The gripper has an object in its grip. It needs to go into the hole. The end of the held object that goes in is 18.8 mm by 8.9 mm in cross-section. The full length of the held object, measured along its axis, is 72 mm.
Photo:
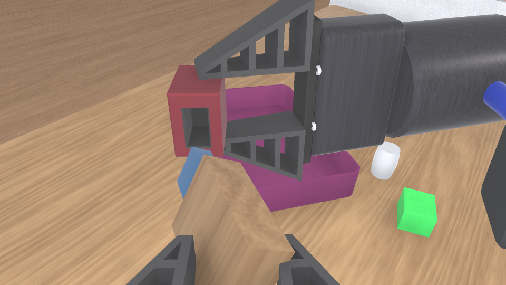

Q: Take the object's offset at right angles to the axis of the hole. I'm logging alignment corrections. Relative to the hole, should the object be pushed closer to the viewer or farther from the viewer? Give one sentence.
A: It should be pushed closer to the viewer.

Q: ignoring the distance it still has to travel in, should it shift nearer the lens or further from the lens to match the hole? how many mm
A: nearer the lens, 6.5 mm

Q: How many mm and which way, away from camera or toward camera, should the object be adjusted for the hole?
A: 6.5 mm toward the camera.

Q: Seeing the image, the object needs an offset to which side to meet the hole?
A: The left

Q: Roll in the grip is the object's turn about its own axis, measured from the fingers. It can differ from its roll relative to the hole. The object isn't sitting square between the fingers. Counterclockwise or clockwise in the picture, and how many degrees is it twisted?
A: Clockwise, 27°

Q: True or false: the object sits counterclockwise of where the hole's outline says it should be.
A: False.

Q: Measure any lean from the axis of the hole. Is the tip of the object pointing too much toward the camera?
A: No

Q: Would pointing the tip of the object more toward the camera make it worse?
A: No

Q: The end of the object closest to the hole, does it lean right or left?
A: It leans left.

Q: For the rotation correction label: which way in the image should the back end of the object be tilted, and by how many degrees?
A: Left, 20°

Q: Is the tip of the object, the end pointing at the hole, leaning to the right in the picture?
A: No
